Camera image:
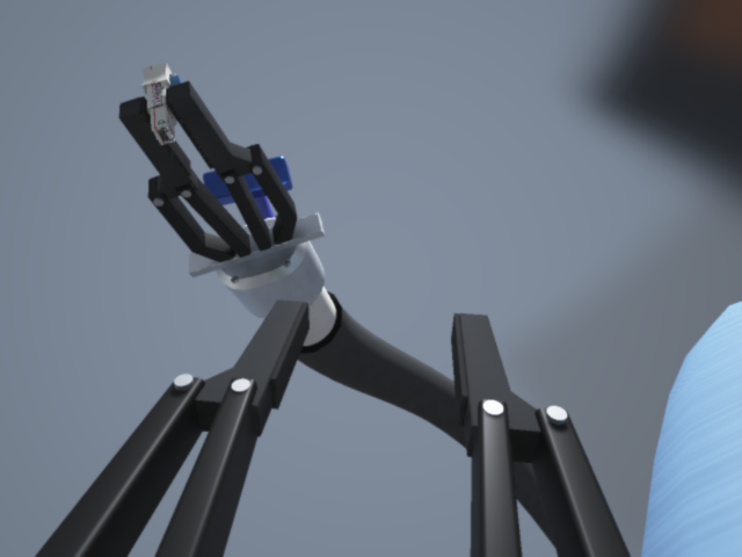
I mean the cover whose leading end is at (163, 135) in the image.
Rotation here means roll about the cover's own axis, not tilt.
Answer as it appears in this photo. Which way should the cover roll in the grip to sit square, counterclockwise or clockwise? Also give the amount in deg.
6.2° counterclockwise
